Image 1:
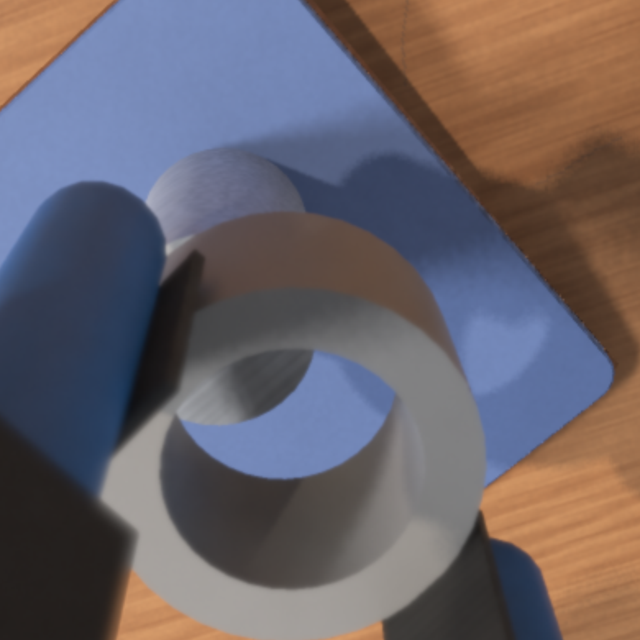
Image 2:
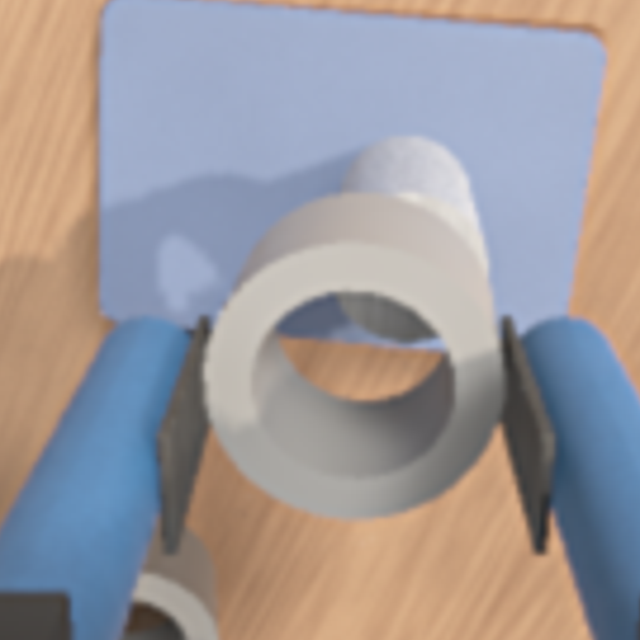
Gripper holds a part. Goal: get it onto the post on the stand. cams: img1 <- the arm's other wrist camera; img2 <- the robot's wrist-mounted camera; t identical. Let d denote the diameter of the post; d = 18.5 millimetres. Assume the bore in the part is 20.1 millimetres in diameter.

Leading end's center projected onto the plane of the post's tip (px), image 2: (364, 296)
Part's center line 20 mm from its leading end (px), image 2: (353, 385)
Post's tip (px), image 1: (215, 331)
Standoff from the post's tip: 8 mm
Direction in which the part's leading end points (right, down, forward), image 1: [-0.04, -0.39, 0.92]
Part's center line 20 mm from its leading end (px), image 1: (292, 470)
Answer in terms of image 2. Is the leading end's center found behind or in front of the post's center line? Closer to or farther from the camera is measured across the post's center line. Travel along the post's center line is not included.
Behind
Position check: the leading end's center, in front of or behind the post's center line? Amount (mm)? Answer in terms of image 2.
Behind, 3 mm
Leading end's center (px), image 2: (363, 318)
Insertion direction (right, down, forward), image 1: [-0.02, -0.38, 0.93]
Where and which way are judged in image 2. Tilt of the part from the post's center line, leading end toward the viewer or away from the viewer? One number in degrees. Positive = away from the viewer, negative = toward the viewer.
0
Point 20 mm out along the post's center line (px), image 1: (208, 411)
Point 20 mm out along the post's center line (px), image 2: (412, 326)
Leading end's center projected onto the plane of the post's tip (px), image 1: (282, 344)
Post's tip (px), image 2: (409, 270)
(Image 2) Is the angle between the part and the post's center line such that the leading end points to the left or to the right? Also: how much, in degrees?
Right, 2 degrees
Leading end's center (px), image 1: (283, 374)
